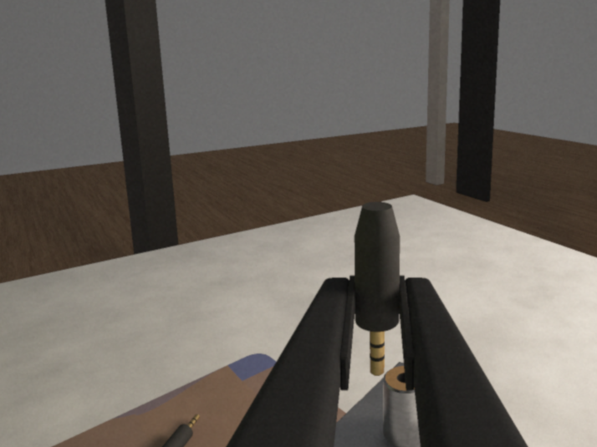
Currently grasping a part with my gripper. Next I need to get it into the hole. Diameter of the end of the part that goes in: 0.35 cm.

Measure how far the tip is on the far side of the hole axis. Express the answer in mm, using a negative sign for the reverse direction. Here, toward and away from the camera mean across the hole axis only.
0.3

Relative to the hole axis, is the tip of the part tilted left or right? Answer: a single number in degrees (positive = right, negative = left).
0

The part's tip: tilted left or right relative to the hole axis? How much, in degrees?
0°
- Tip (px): (377, 373)
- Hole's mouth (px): (405, 377)
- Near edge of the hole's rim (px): (405, 383)
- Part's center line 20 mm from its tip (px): (377, 296)
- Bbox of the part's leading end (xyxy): [372, 369, 382, 376]
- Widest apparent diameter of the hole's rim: 17 px
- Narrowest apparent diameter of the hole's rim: 10 px
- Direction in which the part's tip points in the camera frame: [0.00, 0.97, 0.23]
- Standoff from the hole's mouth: 1.0 mm
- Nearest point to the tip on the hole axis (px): (405, 374)
